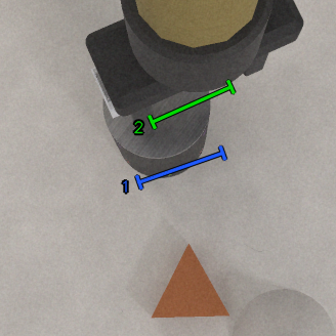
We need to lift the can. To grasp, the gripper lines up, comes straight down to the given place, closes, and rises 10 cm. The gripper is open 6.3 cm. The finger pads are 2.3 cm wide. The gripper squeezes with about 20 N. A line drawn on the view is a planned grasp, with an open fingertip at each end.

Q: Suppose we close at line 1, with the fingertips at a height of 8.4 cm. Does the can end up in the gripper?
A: No
